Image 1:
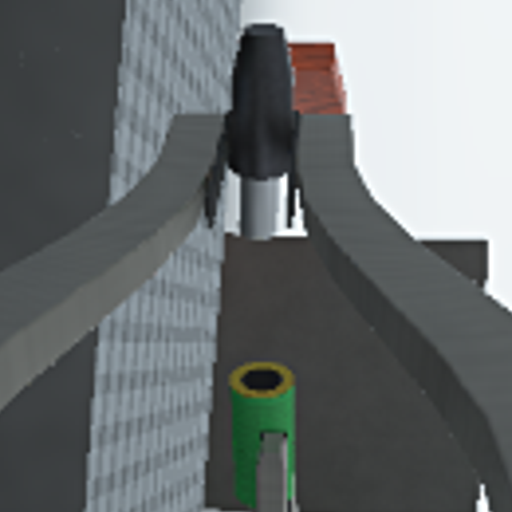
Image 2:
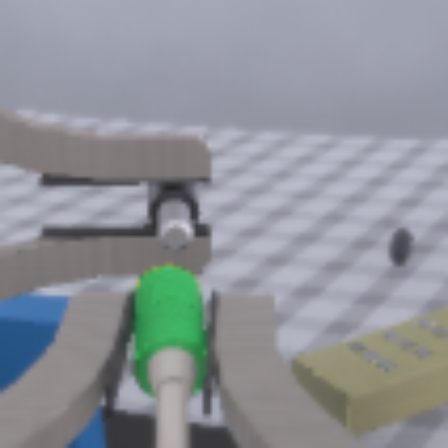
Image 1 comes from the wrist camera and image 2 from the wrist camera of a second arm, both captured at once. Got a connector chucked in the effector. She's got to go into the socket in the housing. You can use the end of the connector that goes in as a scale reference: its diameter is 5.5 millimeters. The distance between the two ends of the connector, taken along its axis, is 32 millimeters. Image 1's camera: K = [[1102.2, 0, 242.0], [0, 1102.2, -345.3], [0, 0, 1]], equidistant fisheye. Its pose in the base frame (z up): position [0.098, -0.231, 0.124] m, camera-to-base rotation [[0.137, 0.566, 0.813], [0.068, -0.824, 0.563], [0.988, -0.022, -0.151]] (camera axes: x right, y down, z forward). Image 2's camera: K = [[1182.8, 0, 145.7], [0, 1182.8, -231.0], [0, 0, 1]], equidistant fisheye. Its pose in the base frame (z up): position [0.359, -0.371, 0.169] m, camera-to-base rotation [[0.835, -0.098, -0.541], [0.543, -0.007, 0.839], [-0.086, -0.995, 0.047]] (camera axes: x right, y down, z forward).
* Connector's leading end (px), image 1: x=258, y=234
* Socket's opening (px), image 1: x=262, y=379
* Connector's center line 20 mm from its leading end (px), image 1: x=261, y=109
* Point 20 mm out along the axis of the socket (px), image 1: x=260, y=271
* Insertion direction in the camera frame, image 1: [0.02, 1.00, -0.02]
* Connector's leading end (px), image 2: x=175, y=237
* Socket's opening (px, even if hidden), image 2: x=167, y=296
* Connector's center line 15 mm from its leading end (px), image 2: x=173, y=205
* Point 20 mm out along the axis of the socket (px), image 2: x=164, y=247
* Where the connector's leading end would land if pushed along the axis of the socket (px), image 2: x=181, y=297
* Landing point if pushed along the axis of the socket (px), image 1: x=261, y=372
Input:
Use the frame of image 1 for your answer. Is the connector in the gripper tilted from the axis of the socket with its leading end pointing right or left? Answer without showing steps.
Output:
Left
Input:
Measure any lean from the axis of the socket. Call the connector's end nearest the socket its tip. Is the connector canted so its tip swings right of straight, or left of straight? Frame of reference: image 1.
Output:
Left
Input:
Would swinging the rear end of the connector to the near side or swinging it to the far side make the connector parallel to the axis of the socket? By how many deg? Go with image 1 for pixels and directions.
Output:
0°
